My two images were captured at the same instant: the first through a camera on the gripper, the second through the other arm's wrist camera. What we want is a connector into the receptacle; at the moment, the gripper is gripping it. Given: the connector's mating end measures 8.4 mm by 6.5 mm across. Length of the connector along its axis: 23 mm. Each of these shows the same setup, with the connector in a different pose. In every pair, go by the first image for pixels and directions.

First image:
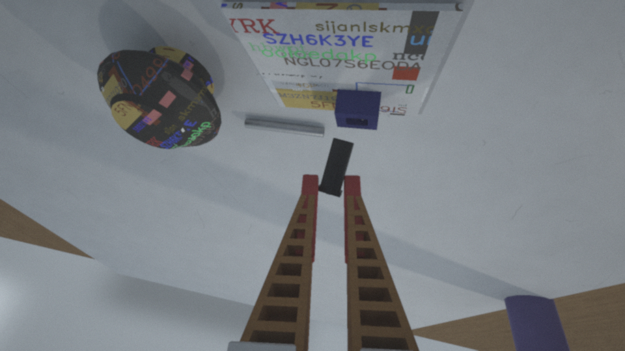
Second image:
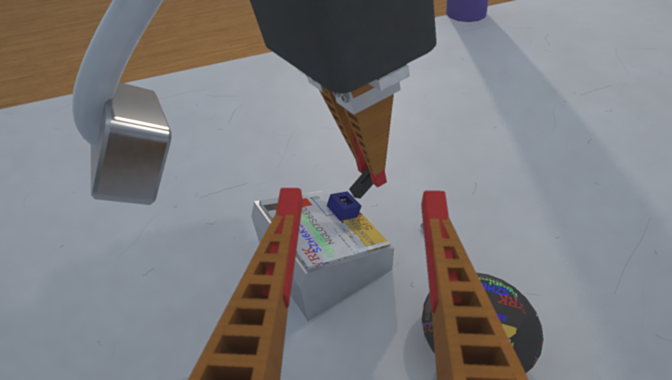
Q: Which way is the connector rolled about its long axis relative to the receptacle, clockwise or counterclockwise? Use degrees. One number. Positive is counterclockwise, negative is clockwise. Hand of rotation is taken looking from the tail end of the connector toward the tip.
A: -2
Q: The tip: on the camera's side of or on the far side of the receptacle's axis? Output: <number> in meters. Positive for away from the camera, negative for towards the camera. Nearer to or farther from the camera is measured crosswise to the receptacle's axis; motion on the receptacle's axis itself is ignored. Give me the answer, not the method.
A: 0.002
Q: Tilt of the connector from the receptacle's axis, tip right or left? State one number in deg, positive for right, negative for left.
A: 9
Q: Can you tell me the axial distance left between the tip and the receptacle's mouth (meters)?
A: 0.008

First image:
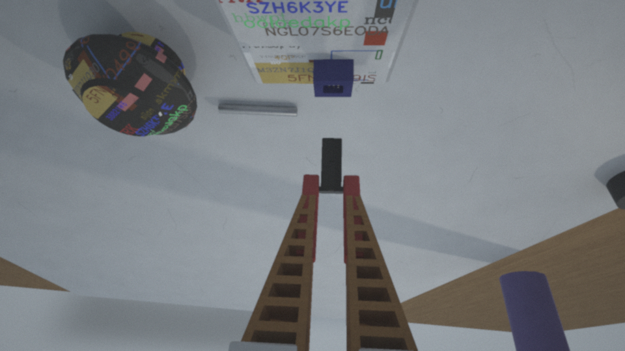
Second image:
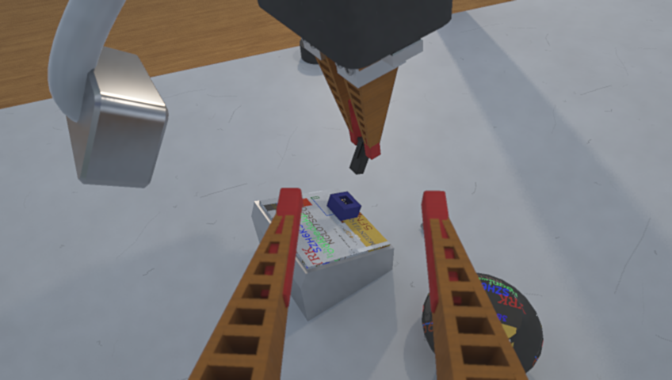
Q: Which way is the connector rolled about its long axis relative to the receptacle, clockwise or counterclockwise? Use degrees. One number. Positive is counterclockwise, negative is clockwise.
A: 0
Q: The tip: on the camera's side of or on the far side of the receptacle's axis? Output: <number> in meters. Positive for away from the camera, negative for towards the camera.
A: 0.000
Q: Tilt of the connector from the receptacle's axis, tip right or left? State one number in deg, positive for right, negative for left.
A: 0
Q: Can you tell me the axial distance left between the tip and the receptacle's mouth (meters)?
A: 0.023
